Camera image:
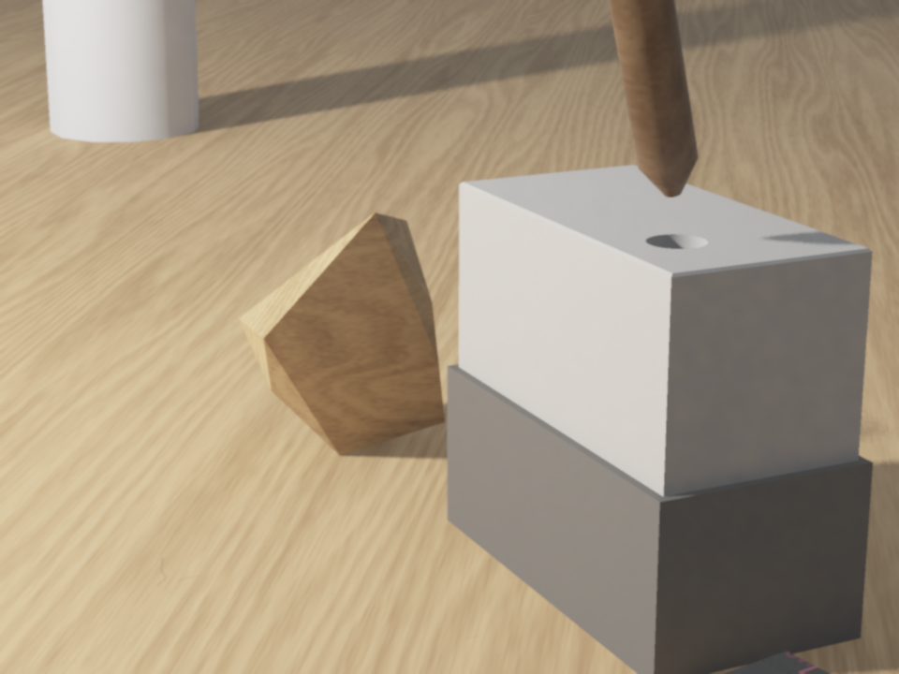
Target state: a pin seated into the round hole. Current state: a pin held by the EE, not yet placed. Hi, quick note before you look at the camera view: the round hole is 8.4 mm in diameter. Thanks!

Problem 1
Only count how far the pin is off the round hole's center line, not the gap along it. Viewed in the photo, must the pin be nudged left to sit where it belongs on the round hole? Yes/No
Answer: No
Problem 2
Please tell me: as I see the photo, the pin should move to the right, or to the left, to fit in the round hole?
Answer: To the right
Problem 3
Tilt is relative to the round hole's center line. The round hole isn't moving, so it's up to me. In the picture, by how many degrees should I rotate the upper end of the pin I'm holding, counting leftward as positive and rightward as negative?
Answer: -10°
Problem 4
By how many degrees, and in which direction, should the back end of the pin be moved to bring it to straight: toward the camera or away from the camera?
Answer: 15°, away from the camera
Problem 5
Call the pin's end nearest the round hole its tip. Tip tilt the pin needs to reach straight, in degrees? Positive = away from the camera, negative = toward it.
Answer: -15°
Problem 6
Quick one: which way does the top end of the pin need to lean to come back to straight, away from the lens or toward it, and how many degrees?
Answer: Away from the lens, 15°
